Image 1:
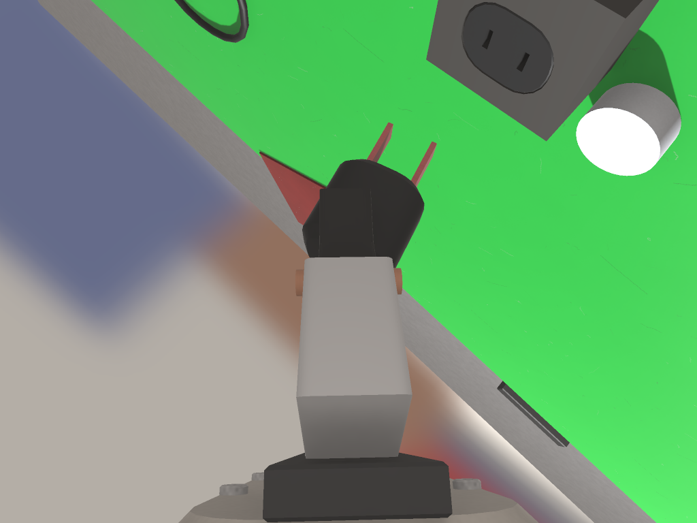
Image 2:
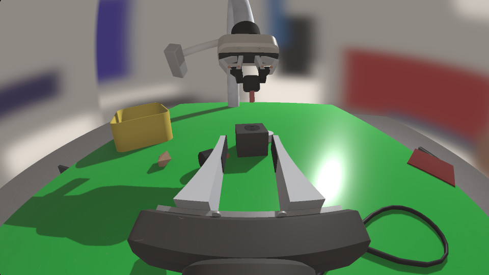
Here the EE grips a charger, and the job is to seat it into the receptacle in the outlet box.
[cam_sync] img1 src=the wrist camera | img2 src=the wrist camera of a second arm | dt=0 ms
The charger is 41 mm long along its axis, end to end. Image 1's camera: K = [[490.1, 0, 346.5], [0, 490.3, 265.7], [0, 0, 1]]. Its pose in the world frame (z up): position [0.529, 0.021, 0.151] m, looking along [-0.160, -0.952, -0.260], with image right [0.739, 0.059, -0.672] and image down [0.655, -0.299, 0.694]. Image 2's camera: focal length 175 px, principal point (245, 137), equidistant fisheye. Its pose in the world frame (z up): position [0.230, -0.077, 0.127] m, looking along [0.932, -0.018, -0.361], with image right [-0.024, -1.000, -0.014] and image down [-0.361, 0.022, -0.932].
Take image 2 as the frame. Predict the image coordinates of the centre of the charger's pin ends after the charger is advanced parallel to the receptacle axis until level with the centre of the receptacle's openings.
(252, 127)

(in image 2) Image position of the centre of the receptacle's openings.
(252, 127)

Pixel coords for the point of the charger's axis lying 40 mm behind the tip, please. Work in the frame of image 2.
(250, 77)

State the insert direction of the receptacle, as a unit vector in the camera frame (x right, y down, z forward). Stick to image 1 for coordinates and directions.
[0.67, -0.69, 0.26]

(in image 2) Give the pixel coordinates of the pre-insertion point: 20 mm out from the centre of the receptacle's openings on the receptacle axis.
(252, 115)

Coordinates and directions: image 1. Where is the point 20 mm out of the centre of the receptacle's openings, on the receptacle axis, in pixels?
(463, 91)

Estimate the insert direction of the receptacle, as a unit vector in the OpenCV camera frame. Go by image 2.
[0.01, 0.93, 0.36]

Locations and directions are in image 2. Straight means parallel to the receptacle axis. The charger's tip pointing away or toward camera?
toward

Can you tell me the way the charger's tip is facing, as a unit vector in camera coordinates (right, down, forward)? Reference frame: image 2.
[0.04, 0.99, 0.11]

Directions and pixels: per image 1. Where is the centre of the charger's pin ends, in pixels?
(411, 138)

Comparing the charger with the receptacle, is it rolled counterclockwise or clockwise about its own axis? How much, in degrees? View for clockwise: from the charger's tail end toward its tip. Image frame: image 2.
clockwise, 1.3 degrees

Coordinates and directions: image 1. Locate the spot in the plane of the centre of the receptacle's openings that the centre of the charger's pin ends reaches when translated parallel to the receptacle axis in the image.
(502, 49)

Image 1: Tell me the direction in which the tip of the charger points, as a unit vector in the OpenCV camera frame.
[0.46, -0.83, 0.31]

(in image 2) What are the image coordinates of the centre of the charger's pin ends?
(252, 102)

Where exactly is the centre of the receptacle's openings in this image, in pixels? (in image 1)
(504, 50)
